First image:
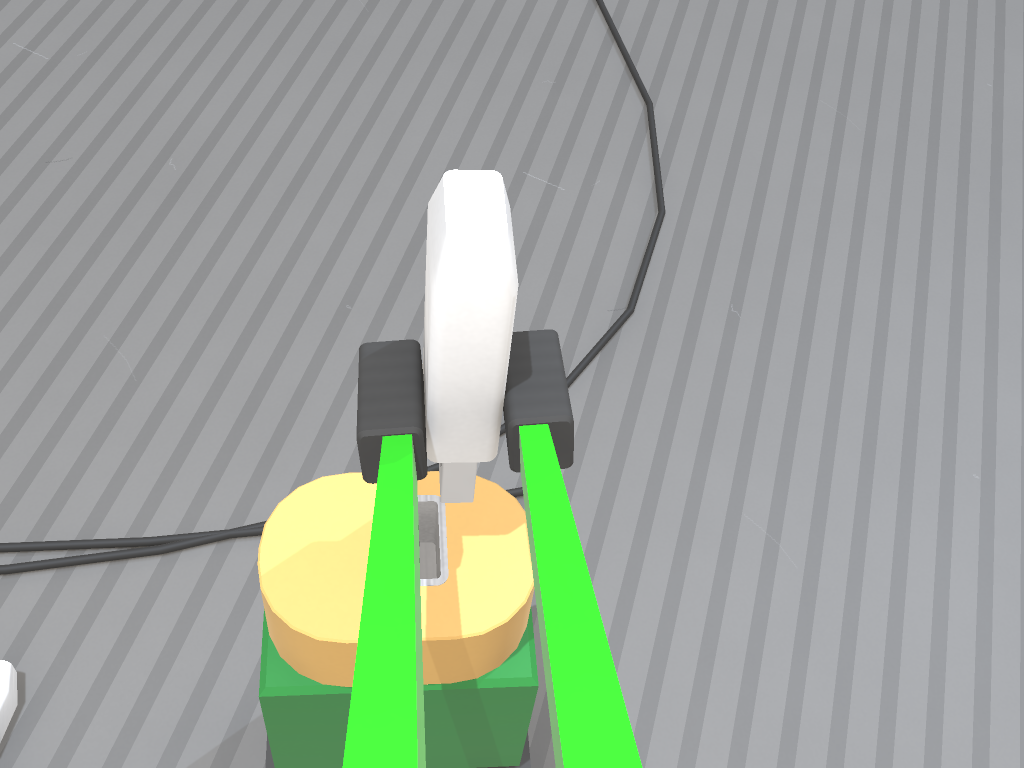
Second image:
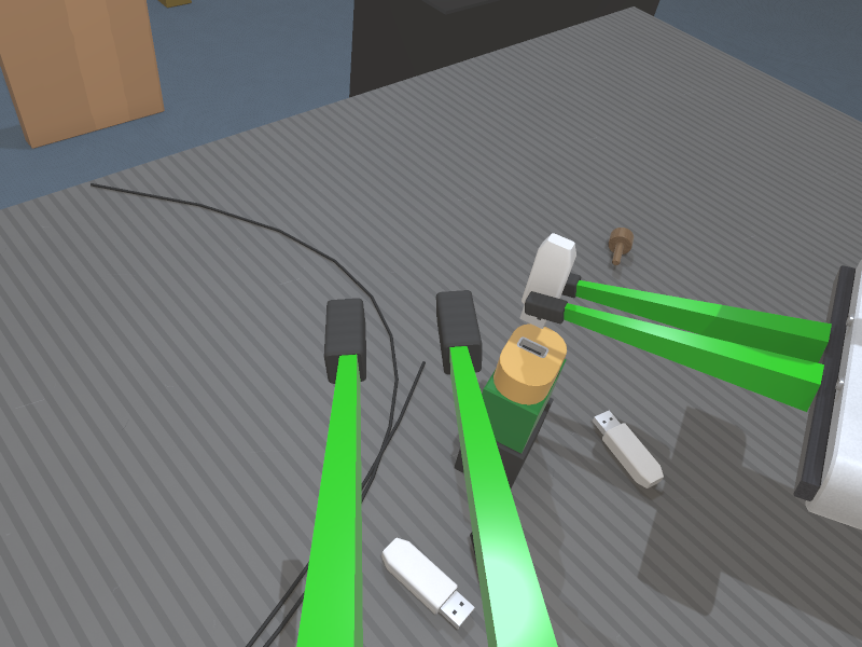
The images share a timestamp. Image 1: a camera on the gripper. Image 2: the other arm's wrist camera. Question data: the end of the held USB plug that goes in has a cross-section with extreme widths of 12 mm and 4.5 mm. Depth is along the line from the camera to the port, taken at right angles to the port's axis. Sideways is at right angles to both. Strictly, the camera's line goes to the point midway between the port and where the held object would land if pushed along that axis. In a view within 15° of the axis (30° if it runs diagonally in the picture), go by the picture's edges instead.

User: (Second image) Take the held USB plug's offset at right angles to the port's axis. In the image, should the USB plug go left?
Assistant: No
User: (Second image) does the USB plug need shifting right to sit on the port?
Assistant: yes
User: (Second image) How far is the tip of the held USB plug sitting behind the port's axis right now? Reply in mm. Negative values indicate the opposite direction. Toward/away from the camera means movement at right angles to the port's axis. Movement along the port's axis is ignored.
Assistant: 5.2
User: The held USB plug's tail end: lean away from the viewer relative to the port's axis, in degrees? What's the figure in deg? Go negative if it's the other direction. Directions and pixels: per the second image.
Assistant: 0.0
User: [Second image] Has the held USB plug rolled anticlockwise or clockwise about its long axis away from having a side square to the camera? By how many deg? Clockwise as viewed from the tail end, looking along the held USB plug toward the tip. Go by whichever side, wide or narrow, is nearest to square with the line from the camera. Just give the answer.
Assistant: 7.8° clockwise
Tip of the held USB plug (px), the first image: (455,466)
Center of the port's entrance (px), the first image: (420,539)
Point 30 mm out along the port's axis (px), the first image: (425,416)
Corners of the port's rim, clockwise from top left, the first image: (401,501), (437,501), (441,578), (403,579)
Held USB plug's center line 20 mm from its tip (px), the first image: (461,378)
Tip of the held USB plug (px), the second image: (532,321)
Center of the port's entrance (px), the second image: (532,347)
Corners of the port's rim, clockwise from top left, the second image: (522,338), (547,349), (543,356), (518,345)
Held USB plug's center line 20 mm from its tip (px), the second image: (543,291)
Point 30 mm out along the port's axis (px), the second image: (549,304)
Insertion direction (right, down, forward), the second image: [-0.13, 0.67, 0.73]
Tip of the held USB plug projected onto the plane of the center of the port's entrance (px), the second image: (527,337)
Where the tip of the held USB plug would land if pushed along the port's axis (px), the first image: (451,509)
